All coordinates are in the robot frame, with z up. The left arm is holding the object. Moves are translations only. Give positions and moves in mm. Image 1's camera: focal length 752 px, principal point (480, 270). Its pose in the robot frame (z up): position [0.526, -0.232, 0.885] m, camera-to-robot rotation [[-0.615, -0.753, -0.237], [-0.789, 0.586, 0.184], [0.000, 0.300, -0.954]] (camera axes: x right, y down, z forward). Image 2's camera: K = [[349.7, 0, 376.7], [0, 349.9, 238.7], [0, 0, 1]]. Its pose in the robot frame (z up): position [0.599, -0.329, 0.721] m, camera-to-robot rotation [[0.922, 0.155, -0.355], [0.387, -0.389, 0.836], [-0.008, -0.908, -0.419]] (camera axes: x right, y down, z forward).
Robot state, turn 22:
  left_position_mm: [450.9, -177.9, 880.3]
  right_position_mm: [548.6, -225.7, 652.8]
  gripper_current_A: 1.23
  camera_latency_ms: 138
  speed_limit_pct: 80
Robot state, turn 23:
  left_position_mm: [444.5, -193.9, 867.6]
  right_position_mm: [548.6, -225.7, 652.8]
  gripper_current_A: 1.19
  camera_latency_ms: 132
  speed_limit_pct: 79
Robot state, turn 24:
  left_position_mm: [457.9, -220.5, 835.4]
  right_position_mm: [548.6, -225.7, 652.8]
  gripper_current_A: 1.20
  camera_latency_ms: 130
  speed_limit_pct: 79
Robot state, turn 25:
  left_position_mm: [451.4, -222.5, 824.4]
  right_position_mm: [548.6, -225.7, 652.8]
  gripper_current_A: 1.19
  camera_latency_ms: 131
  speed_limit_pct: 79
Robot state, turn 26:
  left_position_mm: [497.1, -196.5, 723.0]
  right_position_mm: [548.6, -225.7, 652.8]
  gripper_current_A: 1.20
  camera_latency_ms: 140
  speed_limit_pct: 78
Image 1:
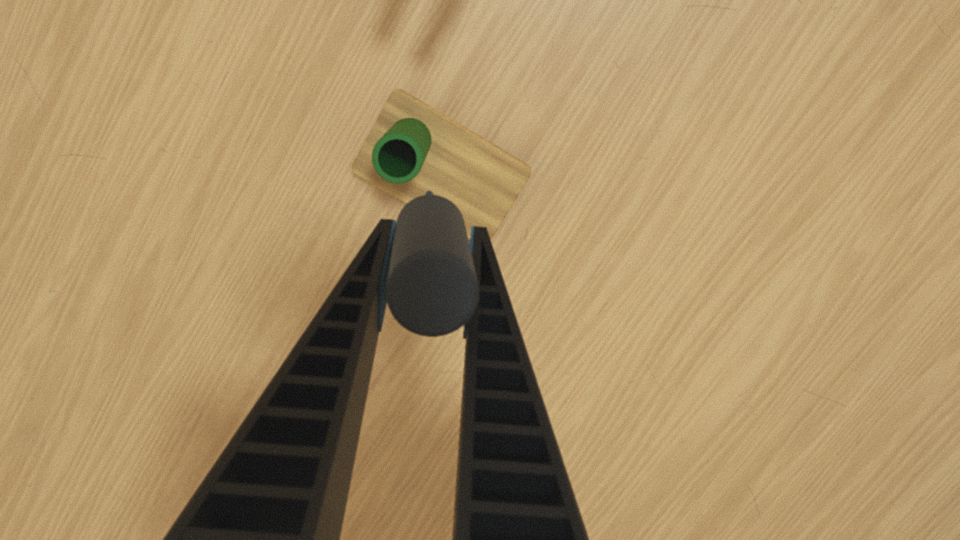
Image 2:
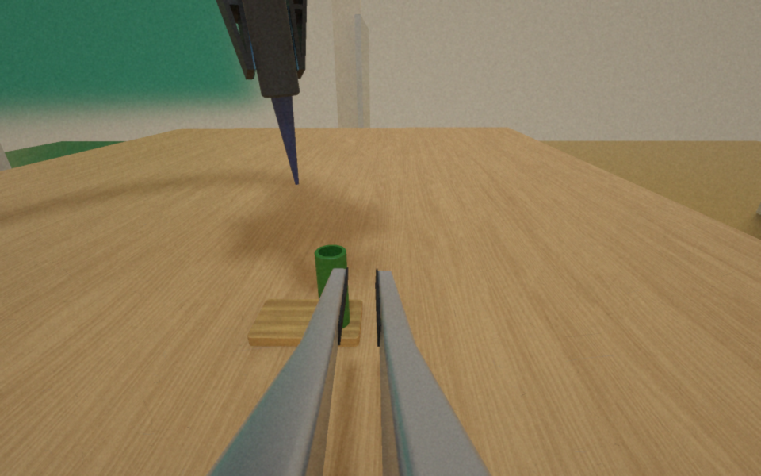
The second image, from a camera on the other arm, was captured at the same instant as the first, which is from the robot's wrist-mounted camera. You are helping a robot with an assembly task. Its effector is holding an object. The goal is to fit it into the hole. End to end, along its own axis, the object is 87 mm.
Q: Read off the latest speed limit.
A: 78%
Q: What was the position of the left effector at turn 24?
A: [457.9, -220.5, 835.4]
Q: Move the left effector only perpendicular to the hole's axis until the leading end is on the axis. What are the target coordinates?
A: [508.1, -188.8, 723.0]
